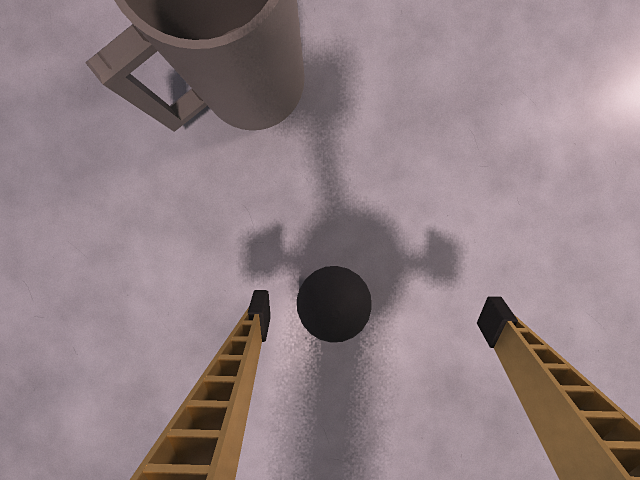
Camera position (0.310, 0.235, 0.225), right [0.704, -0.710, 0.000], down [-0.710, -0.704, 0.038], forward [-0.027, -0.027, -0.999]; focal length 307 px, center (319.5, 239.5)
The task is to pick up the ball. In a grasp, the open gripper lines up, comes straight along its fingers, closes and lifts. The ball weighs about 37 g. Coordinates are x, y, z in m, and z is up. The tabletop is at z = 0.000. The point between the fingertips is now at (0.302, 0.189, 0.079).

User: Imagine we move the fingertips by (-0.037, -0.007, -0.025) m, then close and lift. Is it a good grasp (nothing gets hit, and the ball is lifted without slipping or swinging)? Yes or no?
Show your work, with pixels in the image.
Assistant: Open fingertips: (239, 348) and (419, 353)
Their height above the table: 0.054 m
Way in: clear.
Between the pads: nothing. They close 0.011 m short of it.
Answer: No
